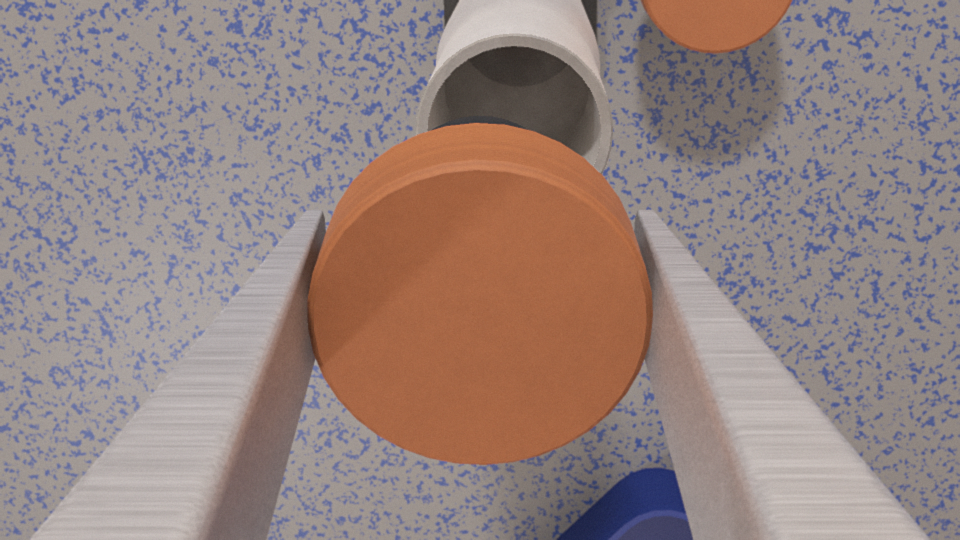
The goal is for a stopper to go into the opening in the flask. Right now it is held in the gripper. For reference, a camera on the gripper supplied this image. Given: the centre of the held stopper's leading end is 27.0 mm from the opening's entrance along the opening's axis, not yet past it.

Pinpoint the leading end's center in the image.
[480, 197]

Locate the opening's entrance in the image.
[514, 133]

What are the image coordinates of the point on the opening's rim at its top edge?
[515, 46]

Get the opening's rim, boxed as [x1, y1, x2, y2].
[428, 46, 600, 215]

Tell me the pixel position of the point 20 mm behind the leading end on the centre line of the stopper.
[480, 245]

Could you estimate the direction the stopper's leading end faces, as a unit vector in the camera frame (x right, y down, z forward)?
[0.00, -0.43, 0.90]

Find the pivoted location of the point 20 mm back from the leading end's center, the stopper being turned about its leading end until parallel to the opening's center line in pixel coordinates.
[474, 234]

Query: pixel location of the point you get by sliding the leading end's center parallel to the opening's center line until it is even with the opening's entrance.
[485, 158]

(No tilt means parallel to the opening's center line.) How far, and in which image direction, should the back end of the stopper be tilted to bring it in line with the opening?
2° to the left

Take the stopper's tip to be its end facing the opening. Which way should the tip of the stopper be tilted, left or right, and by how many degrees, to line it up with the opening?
Right, 2 degrees

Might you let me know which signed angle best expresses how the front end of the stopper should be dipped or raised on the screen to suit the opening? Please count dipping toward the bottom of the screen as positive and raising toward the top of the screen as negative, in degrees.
+5°

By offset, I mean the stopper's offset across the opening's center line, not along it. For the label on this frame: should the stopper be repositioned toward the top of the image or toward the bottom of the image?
Top

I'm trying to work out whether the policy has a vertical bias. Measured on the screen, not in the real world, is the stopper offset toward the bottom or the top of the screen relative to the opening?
Bottom
